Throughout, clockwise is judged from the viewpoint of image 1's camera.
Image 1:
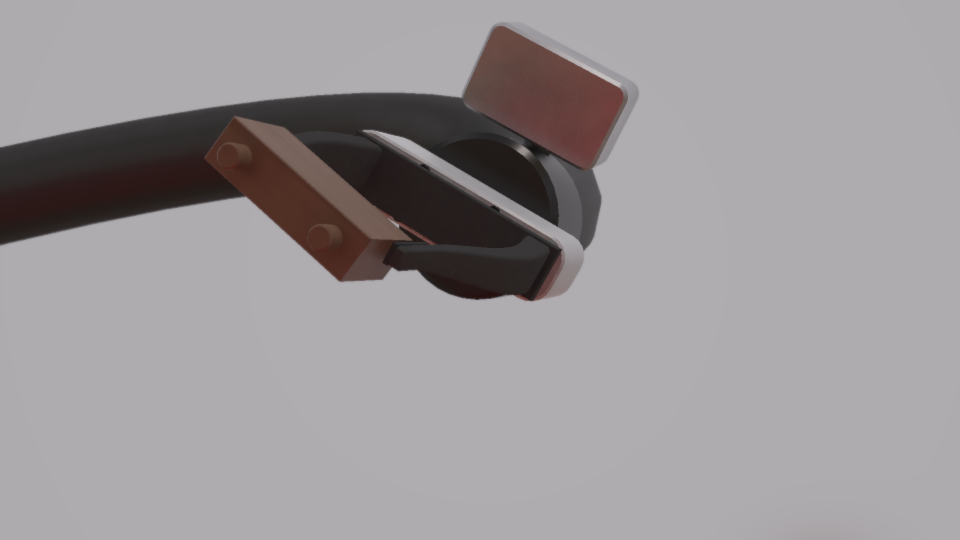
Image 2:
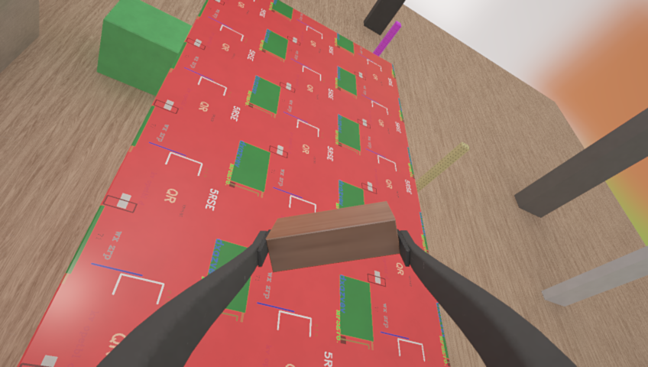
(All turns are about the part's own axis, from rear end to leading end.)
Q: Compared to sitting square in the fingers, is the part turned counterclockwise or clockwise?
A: Clockwise
